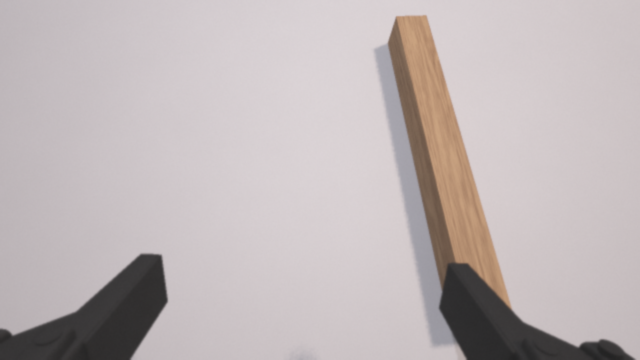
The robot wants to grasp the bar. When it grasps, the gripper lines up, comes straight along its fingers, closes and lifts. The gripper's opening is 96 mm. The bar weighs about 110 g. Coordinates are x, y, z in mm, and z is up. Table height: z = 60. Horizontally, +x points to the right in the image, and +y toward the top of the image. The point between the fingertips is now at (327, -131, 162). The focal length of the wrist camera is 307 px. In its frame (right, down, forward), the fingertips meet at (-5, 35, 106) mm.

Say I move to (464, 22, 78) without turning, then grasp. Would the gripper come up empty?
Yes.
